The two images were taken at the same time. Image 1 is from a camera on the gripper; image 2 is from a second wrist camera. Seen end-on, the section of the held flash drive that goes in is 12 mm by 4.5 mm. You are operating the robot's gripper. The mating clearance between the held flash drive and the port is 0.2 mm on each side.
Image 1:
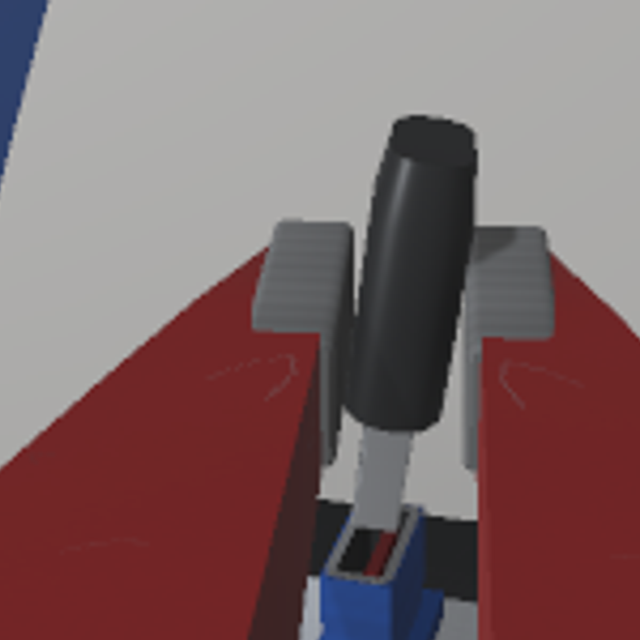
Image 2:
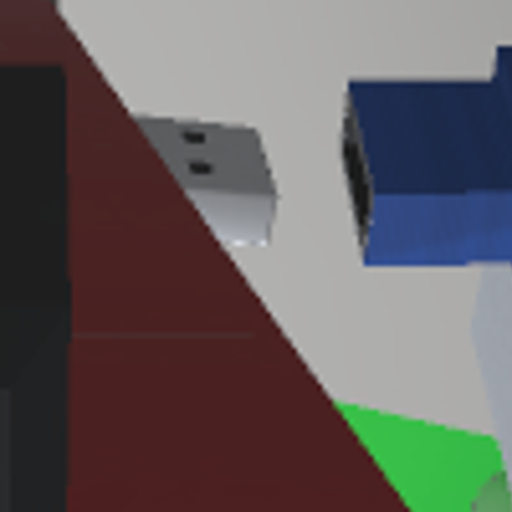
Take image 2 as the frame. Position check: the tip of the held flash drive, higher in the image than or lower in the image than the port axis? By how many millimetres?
1.0 mm lower
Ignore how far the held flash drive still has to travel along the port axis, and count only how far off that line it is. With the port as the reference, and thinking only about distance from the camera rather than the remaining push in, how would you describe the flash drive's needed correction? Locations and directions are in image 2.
Further from the camera
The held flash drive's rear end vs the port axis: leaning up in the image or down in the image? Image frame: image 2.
Up
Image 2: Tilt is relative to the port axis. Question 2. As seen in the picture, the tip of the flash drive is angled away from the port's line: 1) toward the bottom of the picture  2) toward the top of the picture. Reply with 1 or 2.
1
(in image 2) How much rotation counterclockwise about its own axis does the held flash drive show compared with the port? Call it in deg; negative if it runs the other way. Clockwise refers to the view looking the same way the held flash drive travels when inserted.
12
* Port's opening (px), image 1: (374, 540)
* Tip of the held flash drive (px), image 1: (376, 494)
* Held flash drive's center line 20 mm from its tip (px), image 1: (404, 322)
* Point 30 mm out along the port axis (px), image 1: (373, 284)
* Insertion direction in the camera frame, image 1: [-0.02, 0.94, 0.33]
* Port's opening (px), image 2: (356, 171)
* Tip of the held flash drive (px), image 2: (263, 185)
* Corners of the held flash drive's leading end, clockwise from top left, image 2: (258, 126), (279, 195), (268, 247), (248, 175)
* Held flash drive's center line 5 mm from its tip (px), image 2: (200, 178)
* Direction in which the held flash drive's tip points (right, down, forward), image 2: [0.99, 0.12, 0.05]
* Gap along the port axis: 8.0 mm
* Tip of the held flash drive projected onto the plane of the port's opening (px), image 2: (363, 184)
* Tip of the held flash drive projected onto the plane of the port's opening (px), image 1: (377, 558)
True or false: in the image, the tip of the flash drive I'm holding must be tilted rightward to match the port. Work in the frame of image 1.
True
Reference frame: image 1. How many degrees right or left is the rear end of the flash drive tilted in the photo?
7° right.
